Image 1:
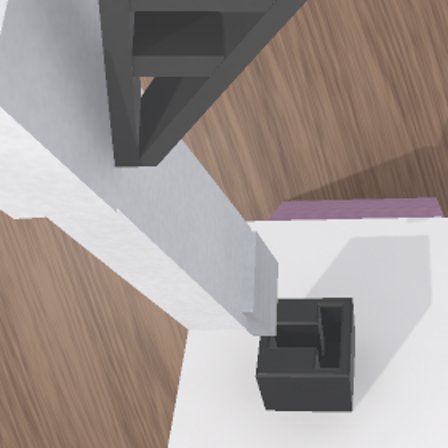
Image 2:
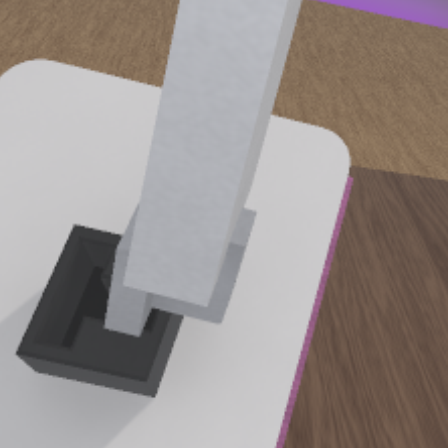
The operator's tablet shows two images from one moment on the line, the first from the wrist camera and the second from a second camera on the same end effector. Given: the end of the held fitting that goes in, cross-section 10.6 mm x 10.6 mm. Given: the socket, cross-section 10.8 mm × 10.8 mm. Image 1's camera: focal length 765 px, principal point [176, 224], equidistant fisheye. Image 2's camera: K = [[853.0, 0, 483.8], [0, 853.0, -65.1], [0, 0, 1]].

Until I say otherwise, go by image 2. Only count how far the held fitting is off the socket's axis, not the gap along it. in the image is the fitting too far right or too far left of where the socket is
too far right

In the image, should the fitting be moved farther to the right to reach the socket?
No

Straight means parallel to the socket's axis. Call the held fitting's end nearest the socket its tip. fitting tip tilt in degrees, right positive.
-7

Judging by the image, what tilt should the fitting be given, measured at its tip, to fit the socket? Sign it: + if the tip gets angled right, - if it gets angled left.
7°

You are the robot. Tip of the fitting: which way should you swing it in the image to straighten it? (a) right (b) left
a

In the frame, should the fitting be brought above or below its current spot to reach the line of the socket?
Above

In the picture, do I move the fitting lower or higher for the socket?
Move it higher in the picture.

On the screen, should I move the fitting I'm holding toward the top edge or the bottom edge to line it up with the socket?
top

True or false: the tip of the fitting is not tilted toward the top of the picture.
True
